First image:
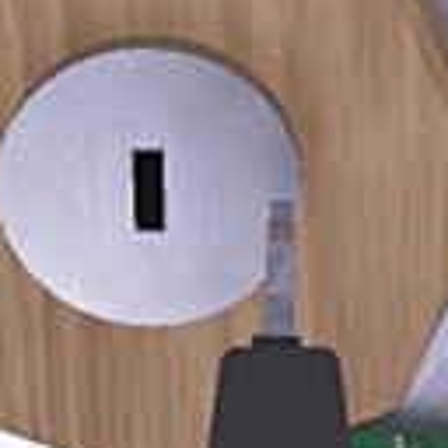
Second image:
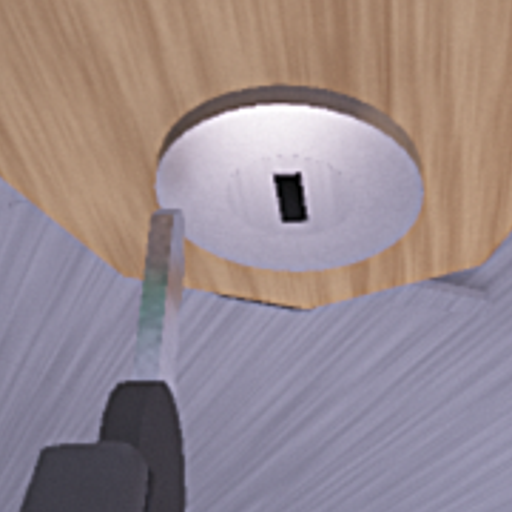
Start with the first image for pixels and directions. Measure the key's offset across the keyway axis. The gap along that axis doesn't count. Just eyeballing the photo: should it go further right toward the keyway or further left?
It should go further left.
